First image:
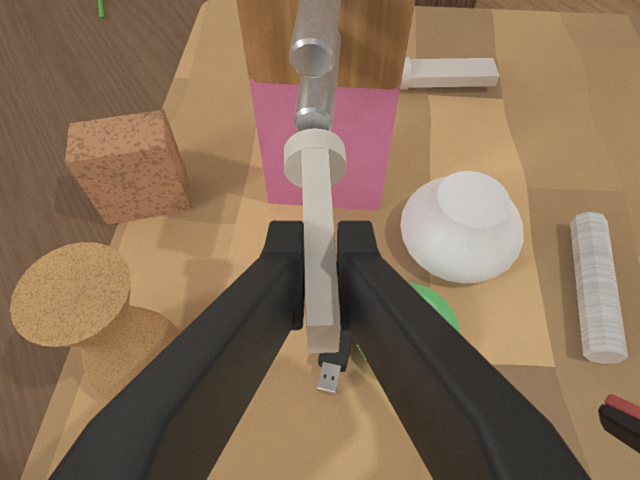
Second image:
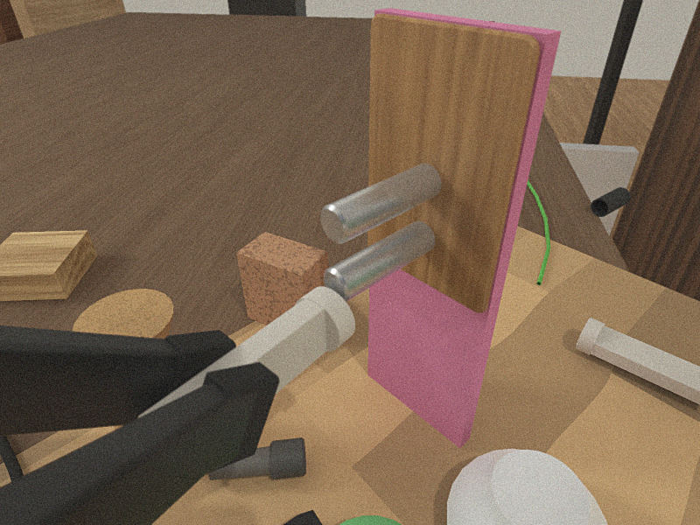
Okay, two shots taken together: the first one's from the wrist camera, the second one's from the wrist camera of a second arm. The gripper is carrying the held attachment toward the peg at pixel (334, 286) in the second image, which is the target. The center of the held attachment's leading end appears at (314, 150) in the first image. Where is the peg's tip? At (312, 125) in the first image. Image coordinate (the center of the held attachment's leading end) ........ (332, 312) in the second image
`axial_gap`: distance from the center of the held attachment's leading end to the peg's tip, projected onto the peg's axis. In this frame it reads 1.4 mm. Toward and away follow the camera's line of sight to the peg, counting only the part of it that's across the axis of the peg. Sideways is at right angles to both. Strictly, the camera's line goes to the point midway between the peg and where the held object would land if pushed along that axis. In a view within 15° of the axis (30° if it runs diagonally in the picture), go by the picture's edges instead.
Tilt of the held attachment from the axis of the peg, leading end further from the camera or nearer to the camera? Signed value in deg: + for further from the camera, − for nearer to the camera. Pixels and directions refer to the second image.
5
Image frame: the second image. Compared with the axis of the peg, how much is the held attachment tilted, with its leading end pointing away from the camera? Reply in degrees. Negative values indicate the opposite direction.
5
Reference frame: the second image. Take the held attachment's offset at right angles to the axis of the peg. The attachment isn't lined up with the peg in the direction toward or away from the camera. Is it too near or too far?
Too far
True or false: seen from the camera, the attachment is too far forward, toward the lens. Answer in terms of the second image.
False
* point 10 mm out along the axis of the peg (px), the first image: (309, 148)
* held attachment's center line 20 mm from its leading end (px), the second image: (290, 345)
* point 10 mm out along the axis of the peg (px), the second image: (310, 300)
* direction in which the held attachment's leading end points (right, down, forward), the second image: [0.63, -0.44, 0.64]
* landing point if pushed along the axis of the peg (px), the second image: (335, 310)
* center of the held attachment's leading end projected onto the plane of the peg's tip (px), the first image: (314, 147)
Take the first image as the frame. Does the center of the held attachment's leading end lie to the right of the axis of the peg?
yes
